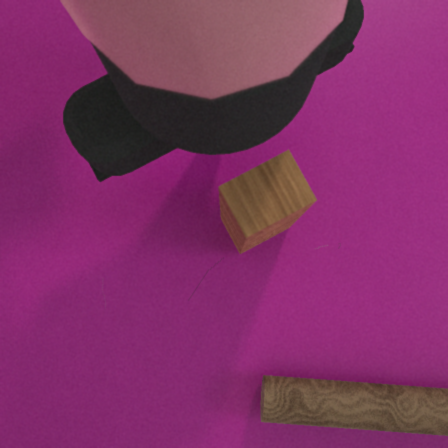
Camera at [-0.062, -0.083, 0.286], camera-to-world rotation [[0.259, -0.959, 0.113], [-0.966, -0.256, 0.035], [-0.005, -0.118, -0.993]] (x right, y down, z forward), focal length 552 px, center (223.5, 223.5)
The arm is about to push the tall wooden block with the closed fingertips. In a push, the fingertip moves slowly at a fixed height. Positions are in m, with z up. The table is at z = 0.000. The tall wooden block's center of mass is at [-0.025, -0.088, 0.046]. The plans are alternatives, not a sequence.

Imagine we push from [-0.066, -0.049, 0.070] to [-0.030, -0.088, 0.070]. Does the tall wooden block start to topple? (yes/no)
yes

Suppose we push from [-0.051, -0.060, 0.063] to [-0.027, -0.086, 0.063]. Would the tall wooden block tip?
Yes
